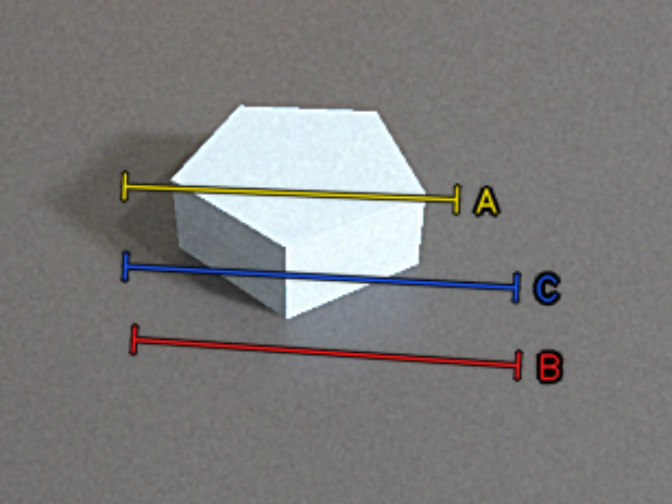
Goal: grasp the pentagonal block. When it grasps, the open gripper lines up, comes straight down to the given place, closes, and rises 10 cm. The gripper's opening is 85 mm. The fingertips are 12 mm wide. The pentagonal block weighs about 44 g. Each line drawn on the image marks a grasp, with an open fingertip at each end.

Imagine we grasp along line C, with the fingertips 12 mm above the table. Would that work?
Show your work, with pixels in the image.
Open fingertips: (125, 266) and (516, 287)
Way in: clear.
The fingers overlap it by 10 mm from their tips.
They meet a corner or a slope.
That's too steep for friction to hold.
Answer: No
